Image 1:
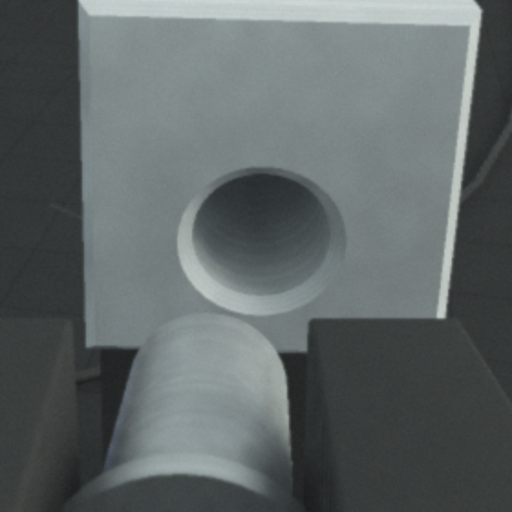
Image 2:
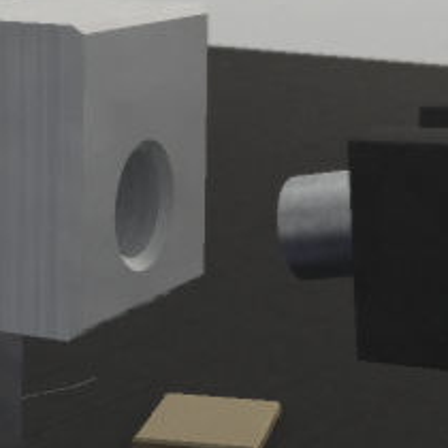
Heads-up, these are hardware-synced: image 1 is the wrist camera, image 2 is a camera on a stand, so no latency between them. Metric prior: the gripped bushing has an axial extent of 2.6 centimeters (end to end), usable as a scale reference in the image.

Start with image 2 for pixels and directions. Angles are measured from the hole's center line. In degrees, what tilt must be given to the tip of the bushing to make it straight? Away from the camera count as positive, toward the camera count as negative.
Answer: -5°
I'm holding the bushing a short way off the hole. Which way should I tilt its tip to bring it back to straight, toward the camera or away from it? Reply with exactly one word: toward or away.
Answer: toward
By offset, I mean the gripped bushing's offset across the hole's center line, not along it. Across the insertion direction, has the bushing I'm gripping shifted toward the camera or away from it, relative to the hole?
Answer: It has shifted toward the camera.
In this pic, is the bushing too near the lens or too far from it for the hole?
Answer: Too near
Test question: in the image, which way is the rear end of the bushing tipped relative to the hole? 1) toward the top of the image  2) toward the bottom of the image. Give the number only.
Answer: 1
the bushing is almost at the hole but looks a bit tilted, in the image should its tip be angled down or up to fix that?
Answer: its tip should be angled up.
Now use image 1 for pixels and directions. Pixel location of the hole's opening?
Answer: [261, 243]
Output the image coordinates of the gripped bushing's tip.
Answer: [207, 388]
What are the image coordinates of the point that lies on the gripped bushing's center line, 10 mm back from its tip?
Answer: [200, 456]
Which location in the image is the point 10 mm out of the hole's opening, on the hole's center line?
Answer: [265, 301]
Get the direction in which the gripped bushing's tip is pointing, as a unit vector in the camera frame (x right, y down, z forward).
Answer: [0.03, -0.15, 0.99]
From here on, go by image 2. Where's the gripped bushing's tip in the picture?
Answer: [300, 228]
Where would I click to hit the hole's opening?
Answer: [145, 205]
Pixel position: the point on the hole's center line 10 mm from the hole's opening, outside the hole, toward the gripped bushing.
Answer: [219, 213]
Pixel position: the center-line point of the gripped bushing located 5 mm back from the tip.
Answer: [340, 224]
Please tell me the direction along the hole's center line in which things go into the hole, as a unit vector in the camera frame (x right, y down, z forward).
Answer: [-0.89, -0.05, 0.44]
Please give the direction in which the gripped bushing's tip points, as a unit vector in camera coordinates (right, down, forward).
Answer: [-0.86, 0.15, 0.48]
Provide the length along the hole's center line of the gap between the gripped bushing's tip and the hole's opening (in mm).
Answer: 22
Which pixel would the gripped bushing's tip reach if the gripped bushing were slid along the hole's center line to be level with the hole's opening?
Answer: [127, 209]
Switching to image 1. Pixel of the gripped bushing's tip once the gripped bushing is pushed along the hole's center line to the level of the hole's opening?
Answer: [212, 239]
